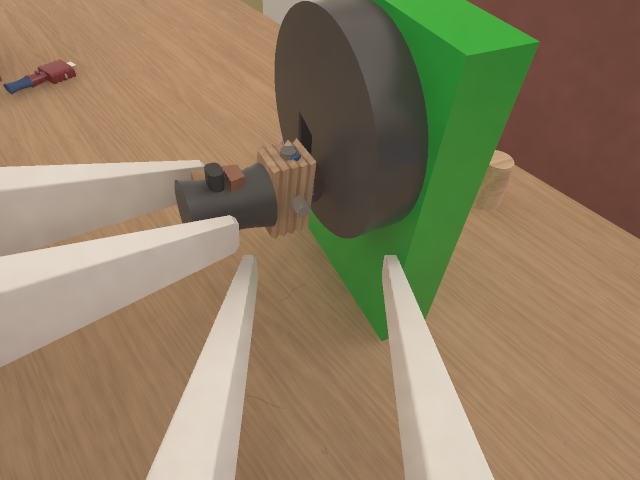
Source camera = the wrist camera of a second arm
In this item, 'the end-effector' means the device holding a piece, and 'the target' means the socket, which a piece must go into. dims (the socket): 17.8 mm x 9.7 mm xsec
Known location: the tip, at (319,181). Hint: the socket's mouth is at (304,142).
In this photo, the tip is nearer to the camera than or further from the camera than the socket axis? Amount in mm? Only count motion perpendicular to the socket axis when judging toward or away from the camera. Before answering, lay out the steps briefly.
Tip at (319,181), socket at (304,142)
Gap along the axis ≈ 0.7 mm
Pushed straight in, it lands at (321,181)
Its miss has a component of 6.4 px nearer to the camera
Scale that way ≈ 1.03 px/mm
Offset = 6.4 / 1.03 = 6.2 mm
Answer: Nearer, 6.2 mm
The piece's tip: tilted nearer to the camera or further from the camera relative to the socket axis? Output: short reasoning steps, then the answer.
If it were straight, the piece would be seen about 68° from end-on
It's seen about 64° from end-on
Its tail end leans 68 - 64 = 4° nearer to the camera, so its tip points further from the camera
Answer: Further
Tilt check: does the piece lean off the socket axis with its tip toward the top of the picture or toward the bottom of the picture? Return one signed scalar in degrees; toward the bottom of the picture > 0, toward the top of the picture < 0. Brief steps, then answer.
Tip at (319,181)
30 mm back along its center line: (237,201)
If it were straight, that would be at (236,204)
The difference has a component of 2.6 px toward the top of the picture
At about 3.11 px/mm, that's 2.6 / 3.11 = 0.8 mm
Its tail end leans asin(0.8 / 30) = 2° that way, so its tip points toward the bottom of the picture
Answer: 2
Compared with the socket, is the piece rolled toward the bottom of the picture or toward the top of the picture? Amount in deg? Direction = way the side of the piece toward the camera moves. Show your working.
Across its tip, its midline runs from (317,194) to (321,168)
Matched to the socket, that would run from (317,194) to (321,168)
So it's rolled about 0°
Answer: 0°
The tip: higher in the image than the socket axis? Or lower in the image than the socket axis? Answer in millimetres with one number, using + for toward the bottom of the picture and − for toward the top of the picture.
14.5
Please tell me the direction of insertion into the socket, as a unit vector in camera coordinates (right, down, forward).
[0.90, -0.29, 0.33]
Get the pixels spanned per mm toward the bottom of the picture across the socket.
2.9
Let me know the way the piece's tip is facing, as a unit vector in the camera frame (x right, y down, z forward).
[0.88, -0.27, 0.40]
